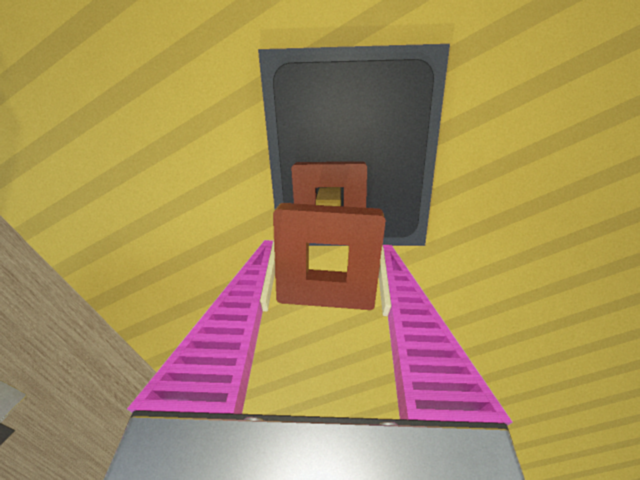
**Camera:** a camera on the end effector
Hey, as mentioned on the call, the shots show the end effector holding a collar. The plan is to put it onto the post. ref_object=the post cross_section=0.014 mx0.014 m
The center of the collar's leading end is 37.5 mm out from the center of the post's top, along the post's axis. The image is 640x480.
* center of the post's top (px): (328, 212)
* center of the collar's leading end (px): (328, 253)
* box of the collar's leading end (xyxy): [278, 202, 383, 298]
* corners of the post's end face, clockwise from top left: (318, 203), (337, 203), (337, 221), (319, 221)
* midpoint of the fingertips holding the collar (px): (328, 247)
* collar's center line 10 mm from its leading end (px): (326, 262)
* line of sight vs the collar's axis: 26°
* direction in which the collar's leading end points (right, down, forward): [0.07, -0.40, 0.91]
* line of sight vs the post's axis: 19°
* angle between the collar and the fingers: 22°
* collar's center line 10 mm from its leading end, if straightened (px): (327, 263)
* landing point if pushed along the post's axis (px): (331, 224)
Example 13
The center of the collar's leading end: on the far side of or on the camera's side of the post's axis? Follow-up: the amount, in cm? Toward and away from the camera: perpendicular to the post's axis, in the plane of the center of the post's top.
0.72 cm to the far side
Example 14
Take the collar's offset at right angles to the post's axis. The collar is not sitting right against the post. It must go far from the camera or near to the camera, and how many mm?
Near to the camera, by 7.2 mm.
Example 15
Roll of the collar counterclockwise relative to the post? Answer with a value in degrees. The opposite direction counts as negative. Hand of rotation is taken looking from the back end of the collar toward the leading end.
-3
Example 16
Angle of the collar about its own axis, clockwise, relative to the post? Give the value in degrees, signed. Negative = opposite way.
3
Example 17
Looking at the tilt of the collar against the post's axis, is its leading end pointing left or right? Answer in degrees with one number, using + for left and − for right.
-2
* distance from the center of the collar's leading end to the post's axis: 0.76 cm
